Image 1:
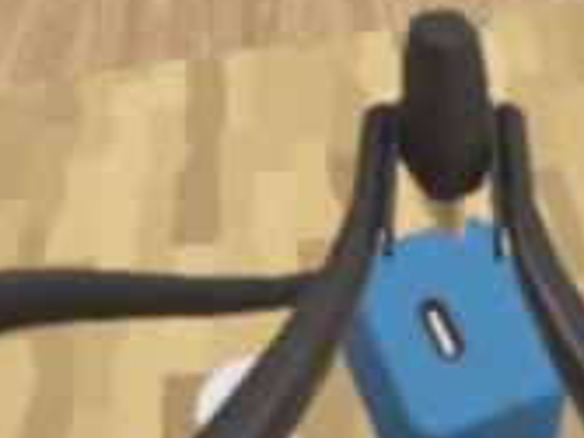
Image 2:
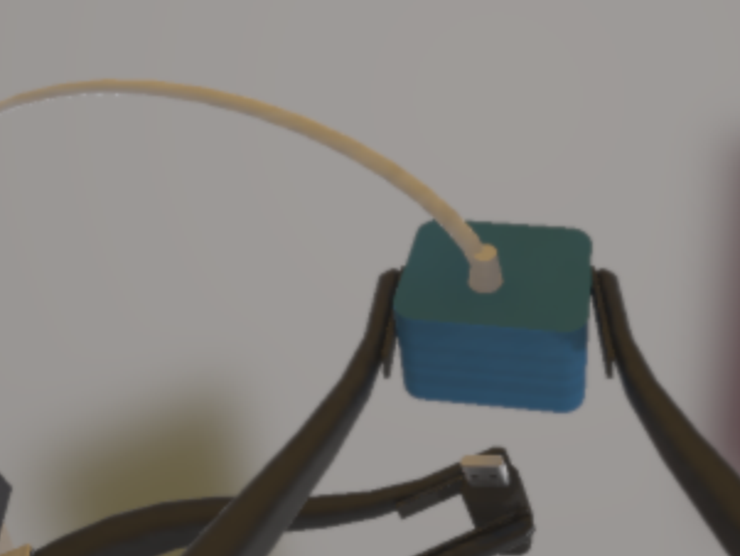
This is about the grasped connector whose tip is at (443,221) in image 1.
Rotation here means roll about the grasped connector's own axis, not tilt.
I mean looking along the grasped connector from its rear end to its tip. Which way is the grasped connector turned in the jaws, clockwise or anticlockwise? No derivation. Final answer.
Anticlockwise
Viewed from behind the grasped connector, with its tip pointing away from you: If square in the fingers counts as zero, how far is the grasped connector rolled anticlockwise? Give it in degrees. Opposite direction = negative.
25.7
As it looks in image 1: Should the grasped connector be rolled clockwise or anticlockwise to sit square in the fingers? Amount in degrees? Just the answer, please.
Clockwise, 25.7°
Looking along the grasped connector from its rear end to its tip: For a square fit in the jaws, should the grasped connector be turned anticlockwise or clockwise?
Clockwise
